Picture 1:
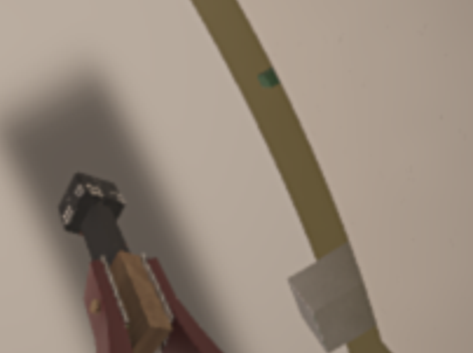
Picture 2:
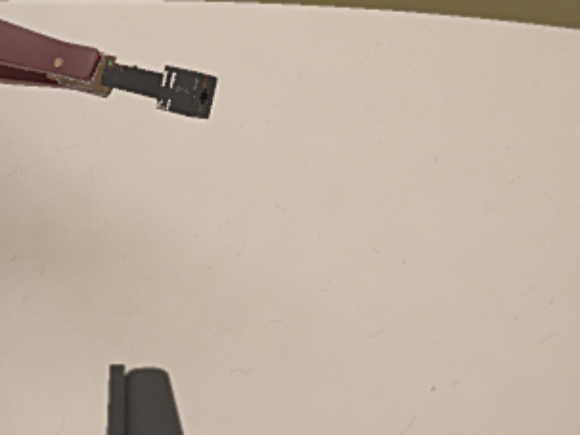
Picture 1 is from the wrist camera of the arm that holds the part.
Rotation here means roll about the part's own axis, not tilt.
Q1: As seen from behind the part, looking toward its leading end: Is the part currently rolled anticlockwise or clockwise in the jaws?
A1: clockwise
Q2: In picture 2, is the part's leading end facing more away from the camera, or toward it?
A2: toward
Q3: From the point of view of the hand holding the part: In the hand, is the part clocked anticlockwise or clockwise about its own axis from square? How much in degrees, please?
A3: clockwise, 19°
